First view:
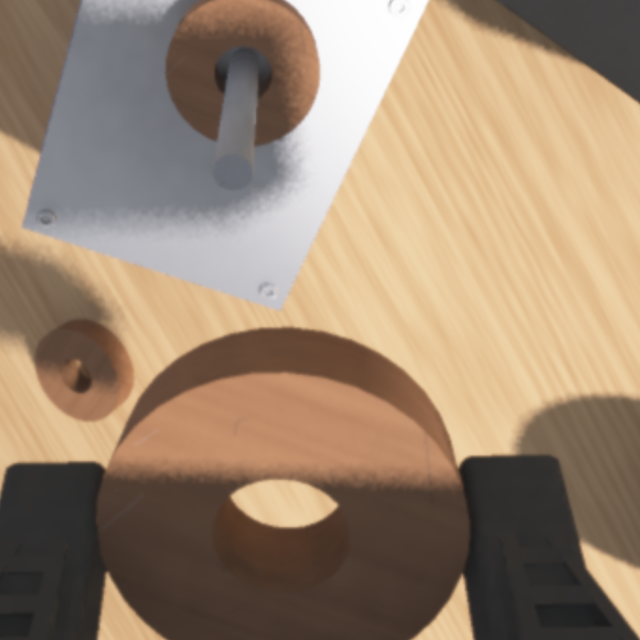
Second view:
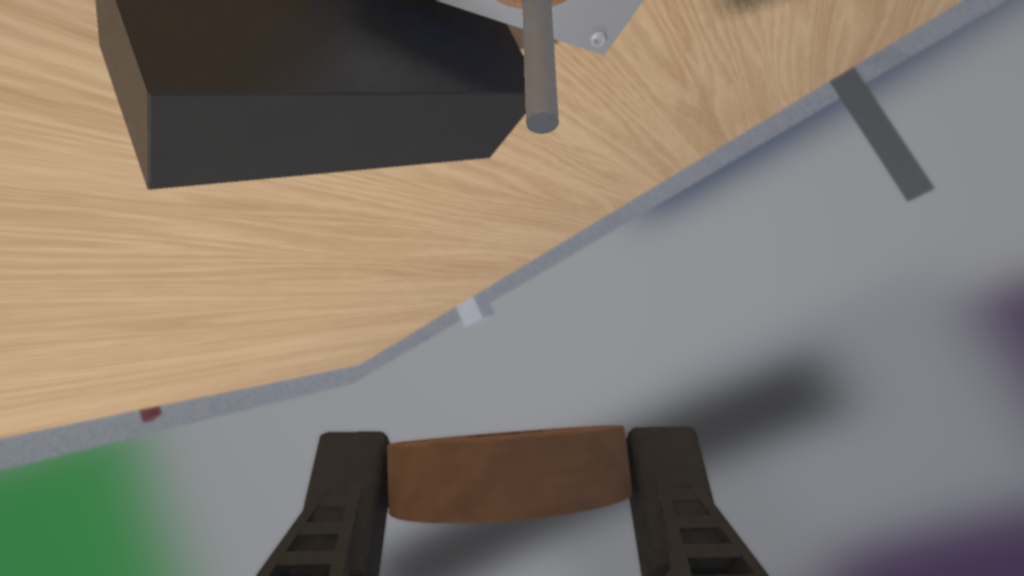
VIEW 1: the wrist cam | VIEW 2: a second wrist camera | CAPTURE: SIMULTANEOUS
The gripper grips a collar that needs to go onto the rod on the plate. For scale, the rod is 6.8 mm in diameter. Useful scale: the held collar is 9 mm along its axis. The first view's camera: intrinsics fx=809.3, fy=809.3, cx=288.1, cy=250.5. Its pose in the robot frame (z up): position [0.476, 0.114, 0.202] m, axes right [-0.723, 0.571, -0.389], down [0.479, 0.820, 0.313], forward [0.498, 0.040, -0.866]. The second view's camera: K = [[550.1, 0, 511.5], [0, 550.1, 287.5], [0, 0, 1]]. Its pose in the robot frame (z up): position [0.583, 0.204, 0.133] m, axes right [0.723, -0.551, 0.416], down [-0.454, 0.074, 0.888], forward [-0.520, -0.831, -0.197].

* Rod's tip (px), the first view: (232, 172)
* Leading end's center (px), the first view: (286, 476)
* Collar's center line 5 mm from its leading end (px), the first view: (283, 507)
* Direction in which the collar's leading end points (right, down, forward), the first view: [0.05, -0.35, 0.94]
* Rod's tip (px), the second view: (542, 123)
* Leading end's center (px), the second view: (506, 433)
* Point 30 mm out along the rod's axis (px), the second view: (548, 253)
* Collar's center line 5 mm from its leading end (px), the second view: (508, 468)
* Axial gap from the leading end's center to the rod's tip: 63.4 mm
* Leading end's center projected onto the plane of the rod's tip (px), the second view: (502, 102)
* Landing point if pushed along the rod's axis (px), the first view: (281, 205)

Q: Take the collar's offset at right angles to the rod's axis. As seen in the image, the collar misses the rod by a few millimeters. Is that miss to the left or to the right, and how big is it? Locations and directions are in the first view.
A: To the right, 8.5 mm

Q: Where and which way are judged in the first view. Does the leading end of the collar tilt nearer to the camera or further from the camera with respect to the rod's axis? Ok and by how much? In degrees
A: 9° further

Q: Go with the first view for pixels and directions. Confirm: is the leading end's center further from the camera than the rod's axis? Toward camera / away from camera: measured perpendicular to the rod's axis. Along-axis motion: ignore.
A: Yes

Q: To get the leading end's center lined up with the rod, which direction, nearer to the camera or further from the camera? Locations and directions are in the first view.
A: Nearer

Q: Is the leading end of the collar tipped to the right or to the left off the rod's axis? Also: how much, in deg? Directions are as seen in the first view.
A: 4° right

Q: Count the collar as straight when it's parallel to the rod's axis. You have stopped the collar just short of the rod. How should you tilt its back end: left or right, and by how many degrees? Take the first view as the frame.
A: Right, 4°
